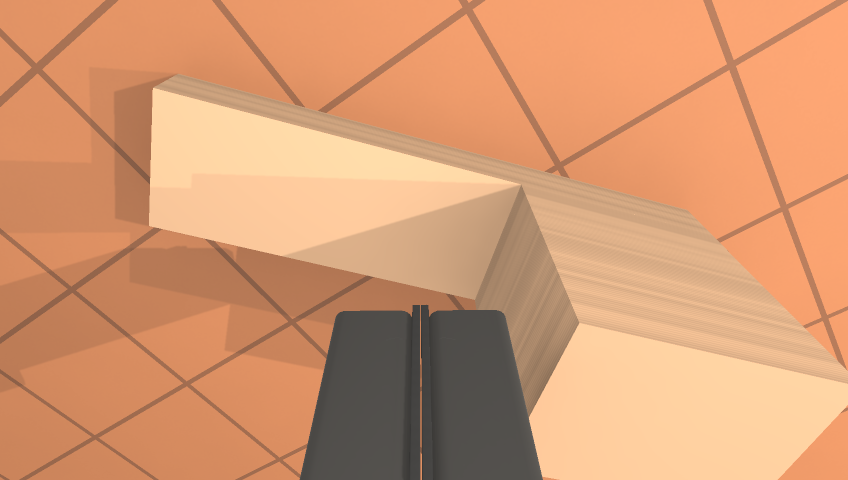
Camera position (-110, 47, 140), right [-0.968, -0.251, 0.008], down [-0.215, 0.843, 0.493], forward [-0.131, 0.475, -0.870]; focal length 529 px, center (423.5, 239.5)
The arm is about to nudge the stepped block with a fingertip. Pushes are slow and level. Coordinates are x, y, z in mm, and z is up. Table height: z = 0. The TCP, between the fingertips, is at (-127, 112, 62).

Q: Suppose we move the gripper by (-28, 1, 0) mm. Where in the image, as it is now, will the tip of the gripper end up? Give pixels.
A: (556, 373)

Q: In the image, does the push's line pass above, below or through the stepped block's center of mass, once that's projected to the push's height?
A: Through it

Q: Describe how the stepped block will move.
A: It slides along with almost no turn.

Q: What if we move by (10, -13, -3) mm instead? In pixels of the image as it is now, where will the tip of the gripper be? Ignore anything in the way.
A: (384, 265)

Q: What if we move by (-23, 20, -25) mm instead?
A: (486, 354)

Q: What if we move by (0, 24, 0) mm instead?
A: (392, 428)

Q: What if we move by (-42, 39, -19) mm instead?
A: (537, 434)

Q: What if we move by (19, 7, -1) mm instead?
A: (314, 349)

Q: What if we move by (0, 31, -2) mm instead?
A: (386, 441)

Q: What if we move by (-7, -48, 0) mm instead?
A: (547, 113)
